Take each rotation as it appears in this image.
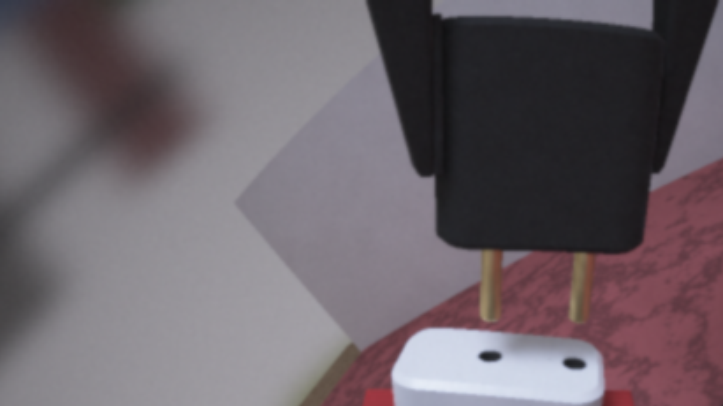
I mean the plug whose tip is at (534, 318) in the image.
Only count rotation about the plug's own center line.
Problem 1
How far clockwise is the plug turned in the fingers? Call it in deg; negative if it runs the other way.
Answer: 17
